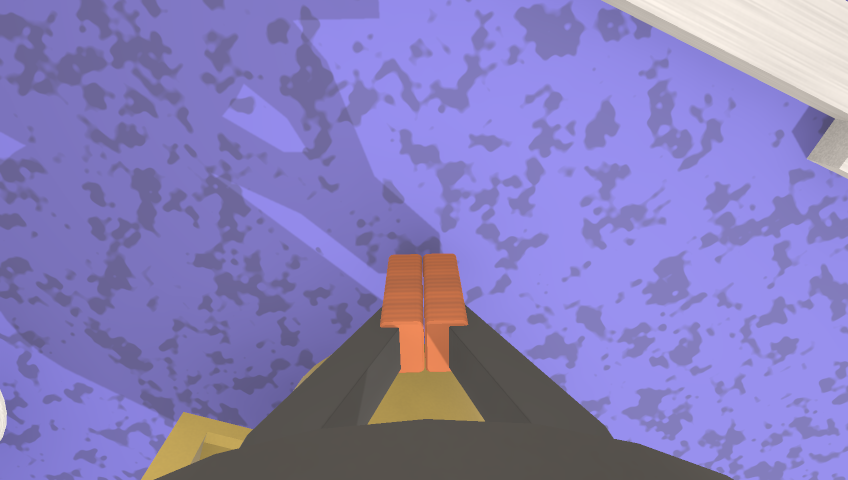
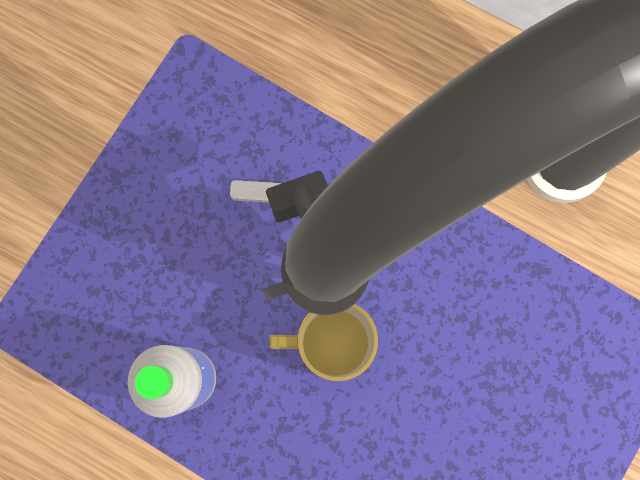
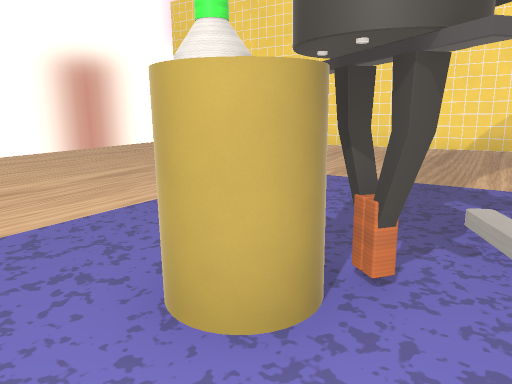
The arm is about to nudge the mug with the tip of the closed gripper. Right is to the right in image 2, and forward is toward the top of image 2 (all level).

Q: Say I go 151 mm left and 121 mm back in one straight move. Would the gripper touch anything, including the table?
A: Yes.
